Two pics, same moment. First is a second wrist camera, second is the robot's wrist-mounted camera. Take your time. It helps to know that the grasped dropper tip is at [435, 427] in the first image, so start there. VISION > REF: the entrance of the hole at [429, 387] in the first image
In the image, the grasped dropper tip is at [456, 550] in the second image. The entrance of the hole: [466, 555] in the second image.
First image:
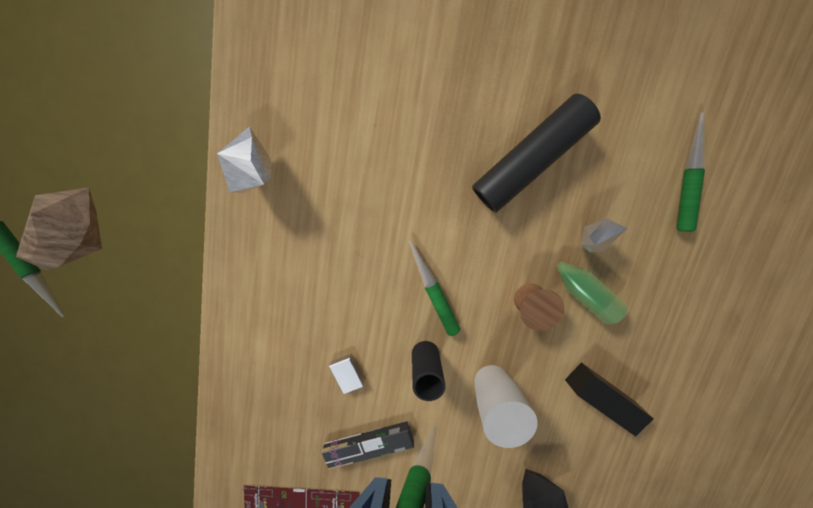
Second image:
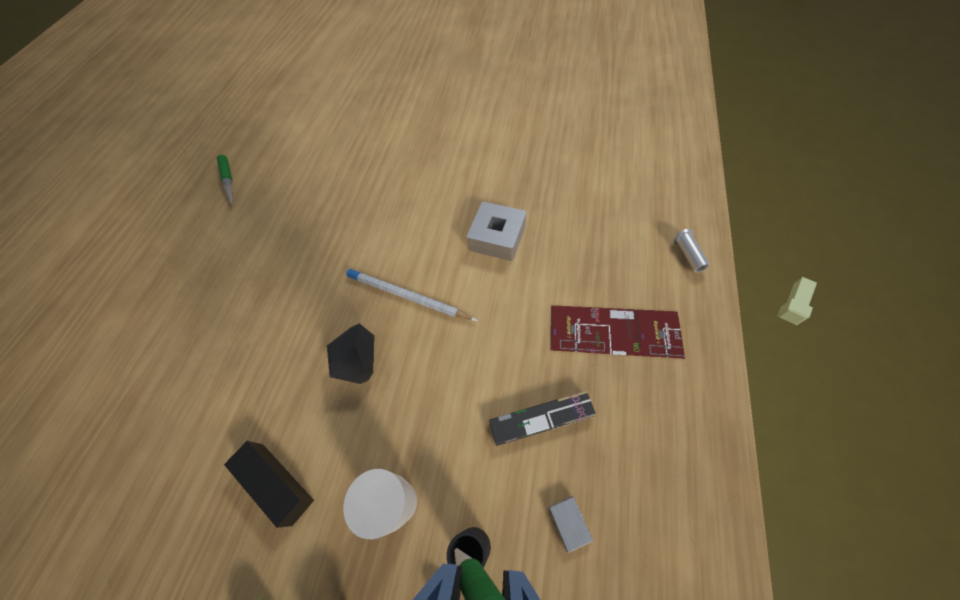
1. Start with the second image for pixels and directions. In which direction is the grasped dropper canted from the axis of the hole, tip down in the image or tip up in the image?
up
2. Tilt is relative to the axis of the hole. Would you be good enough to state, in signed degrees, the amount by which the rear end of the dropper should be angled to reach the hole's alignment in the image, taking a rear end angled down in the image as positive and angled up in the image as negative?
-7°
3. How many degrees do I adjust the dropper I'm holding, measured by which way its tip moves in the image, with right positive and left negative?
16°
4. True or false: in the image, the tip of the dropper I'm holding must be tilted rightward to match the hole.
True
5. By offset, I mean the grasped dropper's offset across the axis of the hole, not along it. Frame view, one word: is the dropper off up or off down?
up
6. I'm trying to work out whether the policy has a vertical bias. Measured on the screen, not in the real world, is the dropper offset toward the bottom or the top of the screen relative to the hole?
Top
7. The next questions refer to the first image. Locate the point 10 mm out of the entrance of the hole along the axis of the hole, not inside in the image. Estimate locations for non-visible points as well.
[430, 398]
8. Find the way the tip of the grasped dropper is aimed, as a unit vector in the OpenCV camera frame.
[0.28, -0.10, 0.96]
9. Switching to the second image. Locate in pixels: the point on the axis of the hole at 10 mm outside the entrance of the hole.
[463, 558]
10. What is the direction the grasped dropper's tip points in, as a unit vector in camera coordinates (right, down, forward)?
[-0.20, 0.35, 0.91]
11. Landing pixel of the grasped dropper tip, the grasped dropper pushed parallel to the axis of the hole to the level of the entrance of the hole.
[464, 544]
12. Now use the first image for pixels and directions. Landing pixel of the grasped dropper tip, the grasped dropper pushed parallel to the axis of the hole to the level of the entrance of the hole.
[431, 393]
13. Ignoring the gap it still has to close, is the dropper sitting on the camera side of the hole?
No
